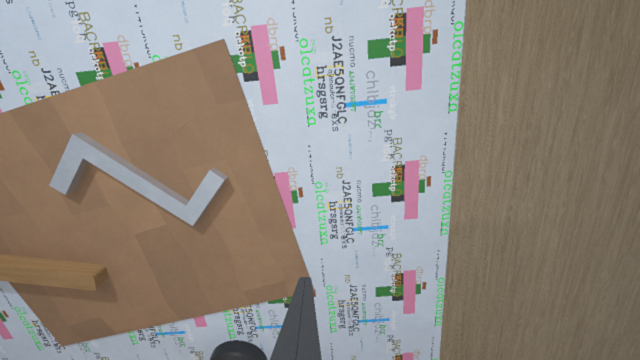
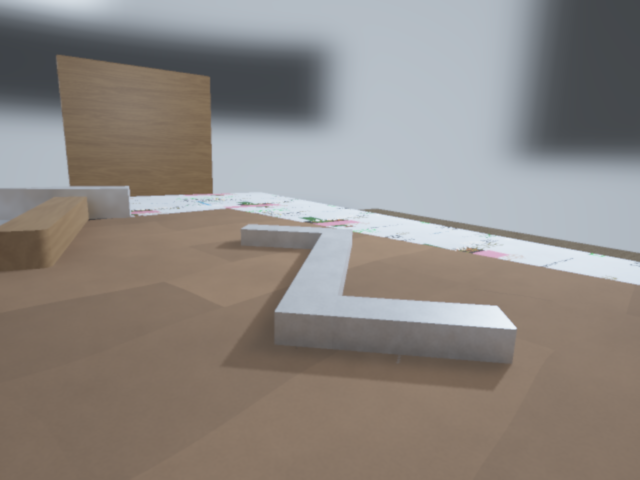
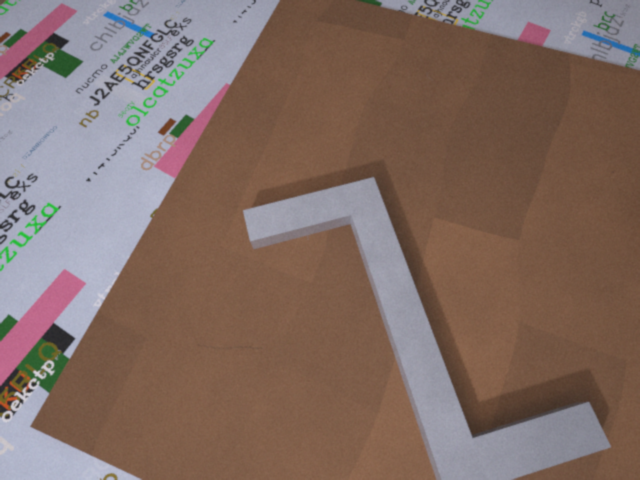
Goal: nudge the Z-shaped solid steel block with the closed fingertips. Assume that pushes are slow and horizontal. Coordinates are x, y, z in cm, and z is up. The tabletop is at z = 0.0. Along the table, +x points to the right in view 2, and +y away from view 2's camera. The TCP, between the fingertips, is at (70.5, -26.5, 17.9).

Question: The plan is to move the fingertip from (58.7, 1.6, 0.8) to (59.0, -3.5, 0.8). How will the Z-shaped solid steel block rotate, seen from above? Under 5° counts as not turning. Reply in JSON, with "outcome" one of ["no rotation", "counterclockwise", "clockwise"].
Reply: {"outcome": "no rotation"}
